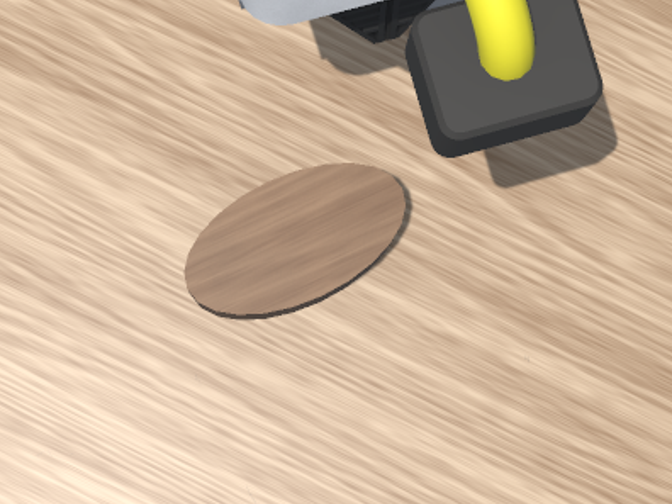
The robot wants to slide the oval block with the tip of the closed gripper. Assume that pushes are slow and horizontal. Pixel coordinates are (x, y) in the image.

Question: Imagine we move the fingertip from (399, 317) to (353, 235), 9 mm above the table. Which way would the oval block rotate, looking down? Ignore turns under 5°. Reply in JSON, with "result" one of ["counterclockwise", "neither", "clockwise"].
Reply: {"result": "counterclockwise"}

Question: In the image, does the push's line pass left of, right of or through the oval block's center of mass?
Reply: Right of it

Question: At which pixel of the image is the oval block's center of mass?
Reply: (294, 242)
